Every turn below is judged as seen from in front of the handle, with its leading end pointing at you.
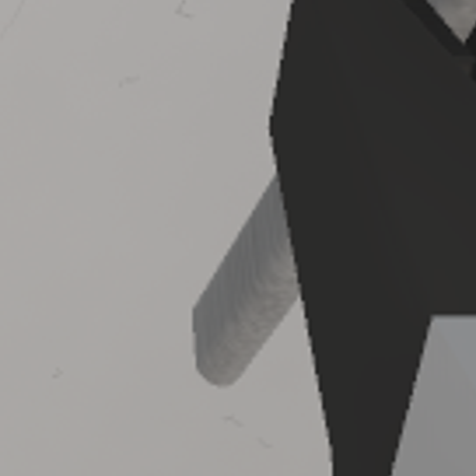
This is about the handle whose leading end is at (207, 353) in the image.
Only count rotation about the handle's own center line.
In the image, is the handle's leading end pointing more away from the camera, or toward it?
away
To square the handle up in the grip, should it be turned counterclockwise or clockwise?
clockwise
